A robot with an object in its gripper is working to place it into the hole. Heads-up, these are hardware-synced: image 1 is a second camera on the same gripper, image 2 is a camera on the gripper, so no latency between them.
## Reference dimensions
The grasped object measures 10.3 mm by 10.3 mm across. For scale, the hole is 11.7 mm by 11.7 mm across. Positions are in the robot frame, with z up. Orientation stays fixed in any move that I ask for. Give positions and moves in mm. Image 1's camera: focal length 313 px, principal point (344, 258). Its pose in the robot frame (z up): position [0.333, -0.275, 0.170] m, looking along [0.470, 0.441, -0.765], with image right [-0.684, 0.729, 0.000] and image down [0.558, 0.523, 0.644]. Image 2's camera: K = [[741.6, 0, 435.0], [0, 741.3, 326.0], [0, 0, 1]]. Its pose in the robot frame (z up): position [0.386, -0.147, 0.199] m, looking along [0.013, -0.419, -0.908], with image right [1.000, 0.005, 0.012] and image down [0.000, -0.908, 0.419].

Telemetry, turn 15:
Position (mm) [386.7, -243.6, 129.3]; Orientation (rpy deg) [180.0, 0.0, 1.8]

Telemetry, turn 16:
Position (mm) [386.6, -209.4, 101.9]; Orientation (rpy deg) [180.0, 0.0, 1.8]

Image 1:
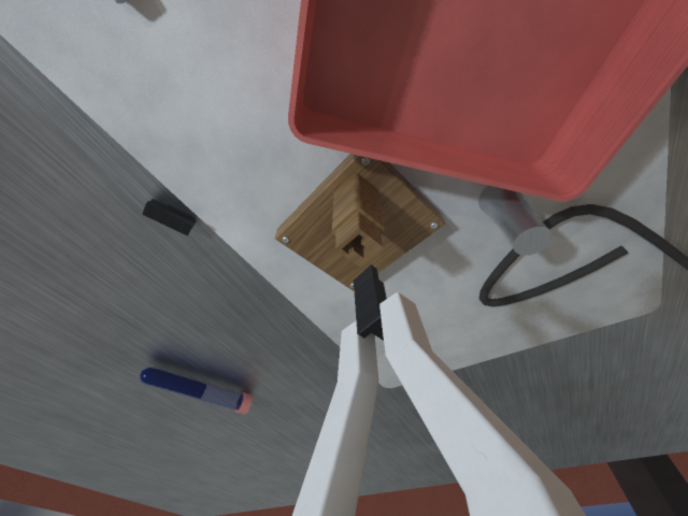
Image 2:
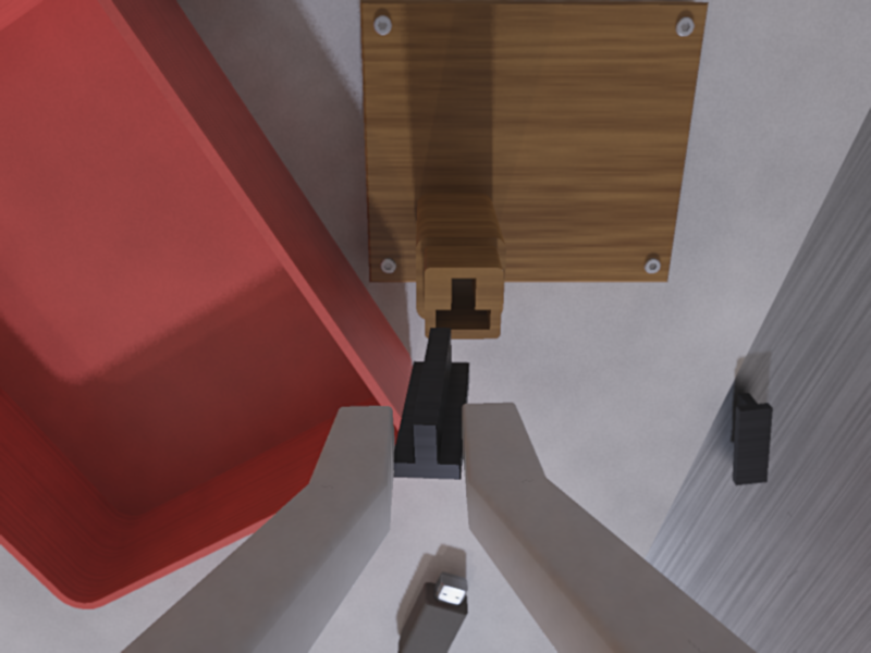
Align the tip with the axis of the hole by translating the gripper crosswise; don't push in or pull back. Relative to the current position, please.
[5.0, -0.6, 0.0]
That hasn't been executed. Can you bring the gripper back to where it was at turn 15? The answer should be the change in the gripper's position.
[0.1, -34.2, 27.4]
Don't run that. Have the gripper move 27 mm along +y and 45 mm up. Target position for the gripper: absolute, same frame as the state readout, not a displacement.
[386.6, -182.4, 146.9]
